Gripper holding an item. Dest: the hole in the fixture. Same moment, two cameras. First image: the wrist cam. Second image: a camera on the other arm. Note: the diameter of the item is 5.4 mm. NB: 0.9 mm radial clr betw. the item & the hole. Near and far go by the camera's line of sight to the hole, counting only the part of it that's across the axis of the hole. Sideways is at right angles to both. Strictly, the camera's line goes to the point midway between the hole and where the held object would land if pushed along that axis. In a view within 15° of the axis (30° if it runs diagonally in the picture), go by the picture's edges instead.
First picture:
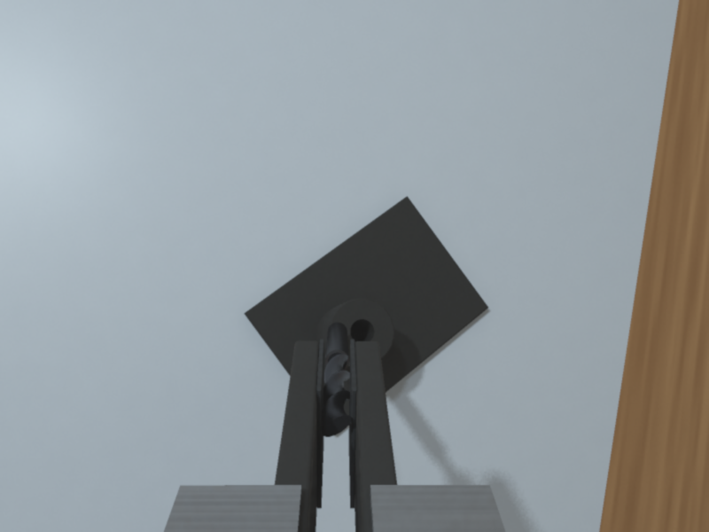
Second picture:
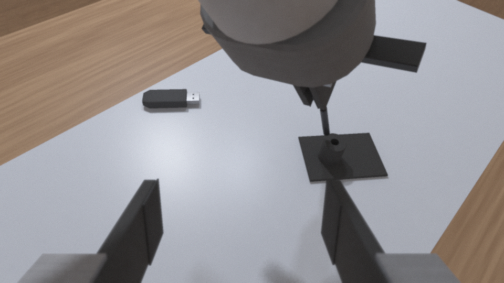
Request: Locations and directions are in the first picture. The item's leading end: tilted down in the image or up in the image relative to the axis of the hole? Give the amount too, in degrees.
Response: up, 15°

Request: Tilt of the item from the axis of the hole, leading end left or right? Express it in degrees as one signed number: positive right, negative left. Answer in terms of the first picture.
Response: 11

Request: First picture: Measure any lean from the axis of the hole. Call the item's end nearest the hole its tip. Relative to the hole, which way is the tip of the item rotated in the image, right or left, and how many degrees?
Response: Right, 11 degrees

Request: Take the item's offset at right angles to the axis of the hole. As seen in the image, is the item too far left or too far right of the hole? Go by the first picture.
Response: Too far left

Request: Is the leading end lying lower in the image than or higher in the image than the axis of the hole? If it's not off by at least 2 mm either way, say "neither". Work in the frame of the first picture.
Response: neither
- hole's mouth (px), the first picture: (362, 331)
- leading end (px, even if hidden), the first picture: (337, 331)
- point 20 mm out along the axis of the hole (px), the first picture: (381, 326)
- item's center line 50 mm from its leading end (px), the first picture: (337, 383)
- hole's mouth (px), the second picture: (334, 141)
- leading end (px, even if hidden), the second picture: (326, 133)
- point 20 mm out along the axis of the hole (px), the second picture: (341, 125)
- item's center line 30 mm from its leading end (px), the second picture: (323, 111)
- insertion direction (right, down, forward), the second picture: [-0.05, 0.63, 0.78]
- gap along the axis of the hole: 5.8 mm
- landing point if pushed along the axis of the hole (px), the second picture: (325, 137)
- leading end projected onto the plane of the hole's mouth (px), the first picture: (333, 332)
